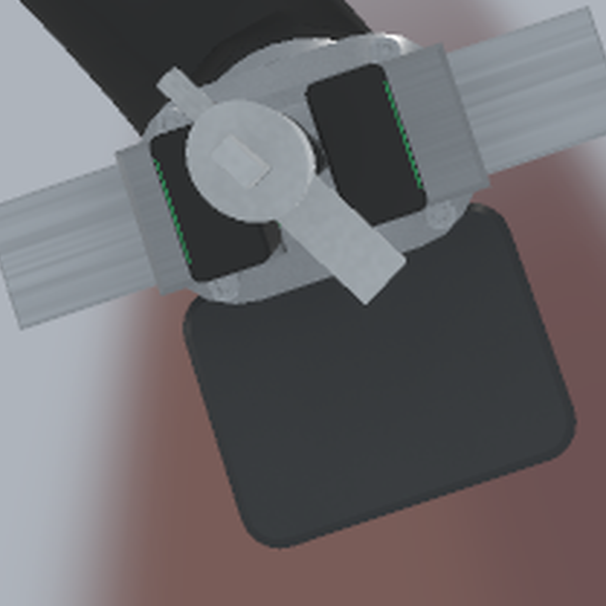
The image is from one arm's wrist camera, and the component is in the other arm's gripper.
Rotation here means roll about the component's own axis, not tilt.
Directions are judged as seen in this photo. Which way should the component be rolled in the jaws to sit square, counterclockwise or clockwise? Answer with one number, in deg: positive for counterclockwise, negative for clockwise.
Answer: -28.5
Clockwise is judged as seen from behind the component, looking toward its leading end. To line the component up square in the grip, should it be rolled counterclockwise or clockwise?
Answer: counterclockwise
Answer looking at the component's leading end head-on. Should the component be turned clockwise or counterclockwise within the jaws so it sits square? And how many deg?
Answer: 28.5° clockwise
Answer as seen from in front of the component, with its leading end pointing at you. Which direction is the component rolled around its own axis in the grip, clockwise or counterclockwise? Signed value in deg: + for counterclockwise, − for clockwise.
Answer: 28.5
